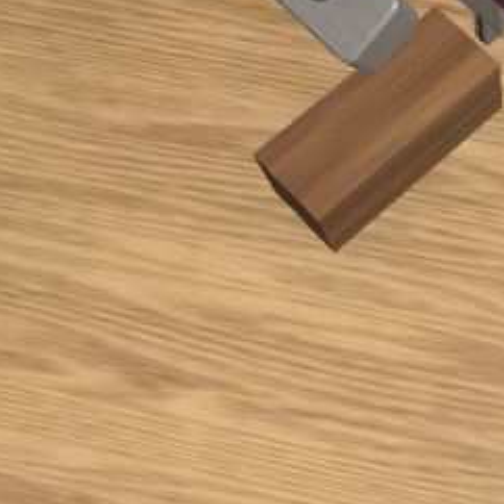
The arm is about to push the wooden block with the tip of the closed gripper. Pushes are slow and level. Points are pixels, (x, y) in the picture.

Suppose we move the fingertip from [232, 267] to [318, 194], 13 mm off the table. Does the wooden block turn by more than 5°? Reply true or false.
false
